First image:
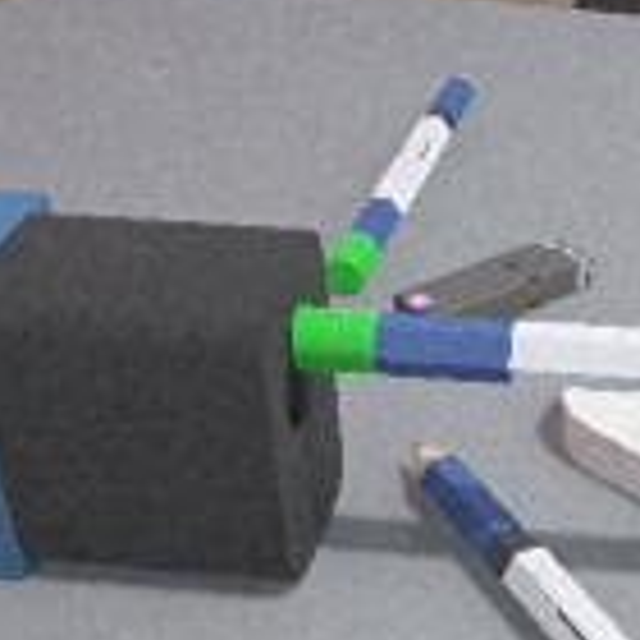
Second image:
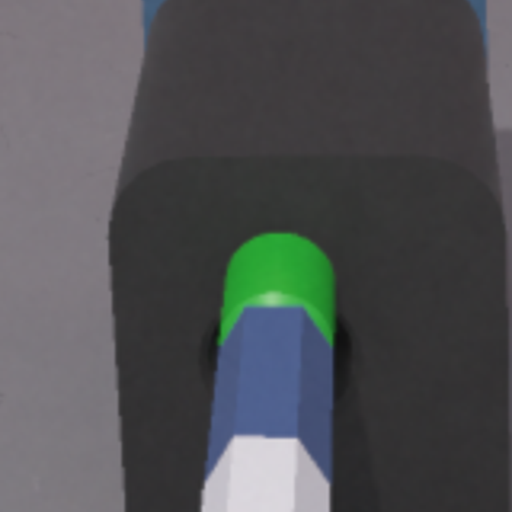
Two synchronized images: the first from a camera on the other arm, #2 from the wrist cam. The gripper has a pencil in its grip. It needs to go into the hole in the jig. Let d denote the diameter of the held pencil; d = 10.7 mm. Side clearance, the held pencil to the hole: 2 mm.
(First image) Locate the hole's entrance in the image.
(299,387)
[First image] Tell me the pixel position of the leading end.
(295,338)
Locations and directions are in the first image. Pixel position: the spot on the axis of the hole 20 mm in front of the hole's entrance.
(411,396)
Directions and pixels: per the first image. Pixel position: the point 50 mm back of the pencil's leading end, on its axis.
(583,358)
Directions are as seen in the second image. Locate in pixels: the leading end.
(280,277)
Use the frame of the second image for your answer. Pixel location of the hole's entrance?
(280,362)
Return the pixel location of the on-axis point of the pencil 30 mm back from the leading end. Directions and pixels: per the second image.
(270,435)
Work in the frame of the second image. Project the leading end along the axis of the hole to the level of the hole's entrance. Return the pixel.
(280,276)
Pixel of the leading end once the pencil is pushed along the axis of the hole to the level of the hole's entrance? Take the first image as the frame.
(294,337)
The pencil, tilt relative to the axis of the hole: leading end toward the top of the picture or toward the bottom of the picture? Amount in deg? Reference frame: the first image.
0°
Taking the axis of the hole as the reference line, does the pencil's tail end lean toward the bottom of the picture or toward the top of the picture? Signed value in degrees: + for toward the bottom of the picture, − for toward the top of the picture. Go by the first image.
0
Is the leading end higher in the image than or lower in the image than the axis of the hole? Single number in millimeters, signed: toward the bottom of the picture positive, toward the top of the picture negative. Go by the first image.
-8
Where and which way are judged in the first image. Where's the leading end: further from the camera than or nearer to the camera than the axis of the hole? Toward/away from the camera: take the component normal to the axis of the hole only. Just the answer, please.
Nearer
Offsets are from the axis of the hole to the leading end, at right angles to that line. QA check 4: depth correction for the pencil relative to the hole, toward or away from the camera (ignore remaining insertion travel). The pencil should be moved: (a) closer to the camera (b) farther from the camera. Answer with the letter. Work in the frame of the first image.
b
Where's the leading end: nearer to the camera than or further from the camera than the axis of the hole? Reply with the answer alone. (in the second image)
Nearer
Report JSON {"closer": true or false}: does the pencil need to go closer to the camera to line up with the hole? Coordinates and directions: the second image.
{"closer": false}
